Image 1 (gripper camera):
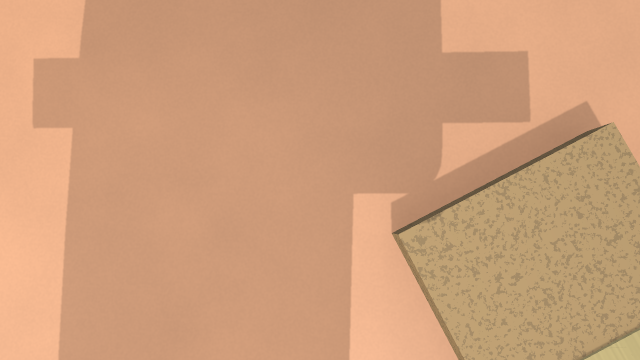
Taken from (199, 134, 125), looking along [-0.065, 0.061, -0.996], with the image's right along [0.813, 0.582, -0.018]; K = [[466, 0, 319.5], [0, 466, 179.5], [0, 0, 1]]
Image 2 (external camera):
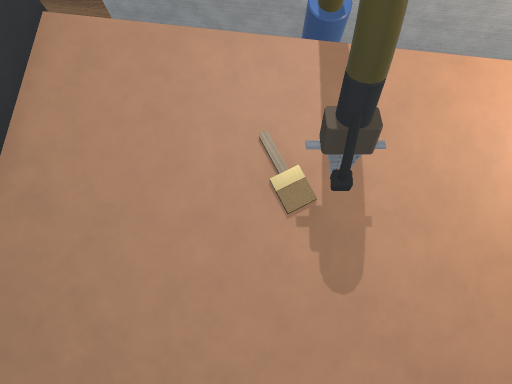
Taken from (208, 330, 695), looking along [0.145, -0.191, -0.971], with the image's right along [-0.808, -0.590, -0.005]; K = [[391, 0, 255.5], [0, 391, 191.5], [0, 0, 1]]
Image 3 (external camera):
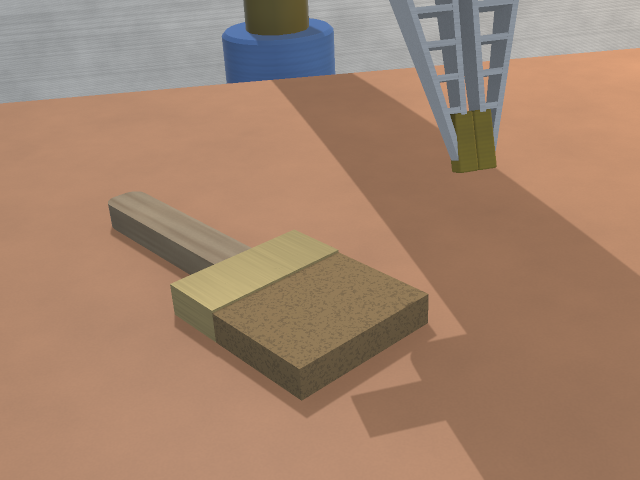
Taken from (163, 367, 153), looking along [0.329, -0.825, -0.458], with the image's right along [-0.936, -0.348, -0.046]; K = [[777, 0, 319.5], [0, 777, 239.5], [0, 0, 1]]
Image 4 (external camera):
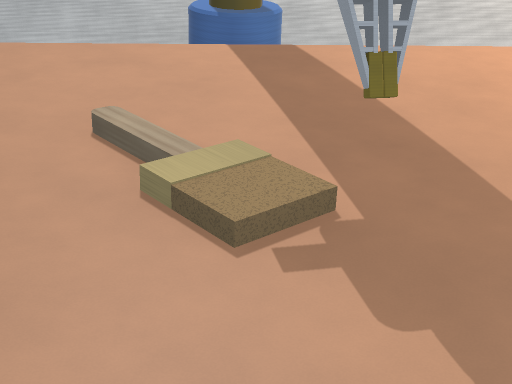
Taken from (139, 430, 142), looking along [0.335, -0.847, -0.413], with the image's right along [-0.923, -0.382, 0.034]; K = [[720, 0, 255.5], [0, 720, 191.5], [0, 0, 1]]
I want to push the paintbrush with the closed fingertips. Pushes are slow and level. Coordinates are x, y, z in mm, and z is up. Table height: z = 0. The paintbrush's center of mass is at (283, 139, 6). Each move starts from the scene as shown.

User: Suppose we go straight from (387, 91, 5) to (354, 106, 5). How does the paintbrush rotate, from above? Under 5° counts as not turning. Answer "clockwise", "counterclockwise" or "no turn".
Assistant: no turn

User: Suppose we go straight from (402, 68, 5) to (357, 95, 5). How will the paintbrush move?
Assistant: It slides along with almost no turn.

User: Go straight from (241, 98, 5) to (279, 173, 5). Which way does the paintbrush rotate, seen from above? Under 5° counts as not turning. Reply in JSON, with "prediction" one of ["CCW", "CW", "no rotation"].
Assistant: {"prediction": "CW"}

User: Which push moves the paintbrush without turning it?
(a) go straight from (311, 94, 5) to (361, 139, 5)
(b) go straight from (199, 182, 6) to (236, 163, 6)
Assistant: (b)
